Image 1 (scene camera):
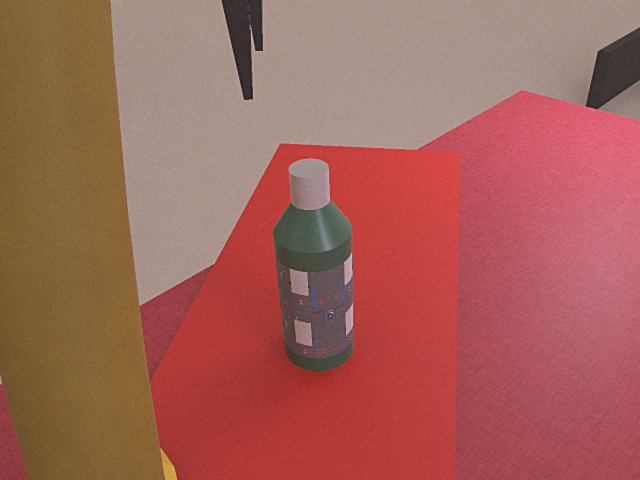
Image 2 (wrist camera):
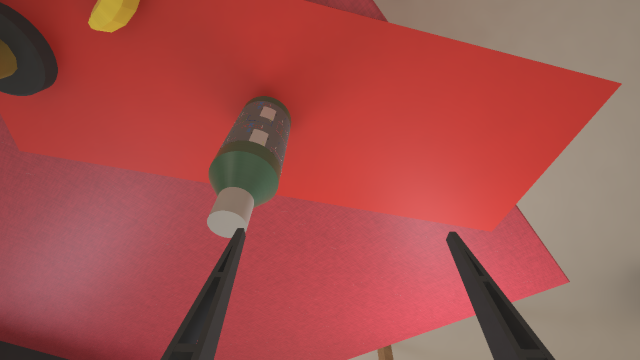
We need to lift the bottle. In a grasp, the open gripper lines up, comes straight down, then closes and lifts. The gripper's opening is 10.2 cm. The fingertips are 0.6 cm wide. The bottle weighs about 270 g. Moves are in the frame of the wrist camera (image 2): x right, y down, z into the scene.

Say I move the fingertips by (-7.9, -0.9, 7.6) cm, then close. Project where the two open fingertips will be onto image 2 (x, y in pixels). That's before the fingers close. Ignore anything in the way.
(170, 202) and (301, 204)

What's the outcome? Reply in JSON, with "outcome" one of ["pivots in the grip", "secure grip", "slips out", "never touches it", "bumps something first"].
{"outcome": "secure grip"}

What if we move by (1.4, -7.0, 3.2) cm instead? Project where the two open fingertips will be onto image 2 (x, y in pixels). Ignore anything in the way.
(281, 108) and (446, 111)

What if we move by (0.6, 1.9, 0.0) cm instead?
(255, 270) and (458, 273)

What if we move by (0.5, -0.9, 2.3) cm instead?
(264, 209) and (438, 212)

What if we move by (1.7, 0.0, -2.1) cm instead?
(271, 241) and (511, 245)

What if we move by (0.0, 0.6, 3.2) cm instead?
(259, 231) and (423, 234)

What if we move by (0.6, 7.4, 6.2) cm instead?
(275, 317) and (415, 319)

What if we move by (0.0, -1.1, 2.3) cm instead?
(255, 205) and (429, 208)

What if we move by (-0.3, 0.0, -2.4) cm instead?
(221, 243) and (467, 247)
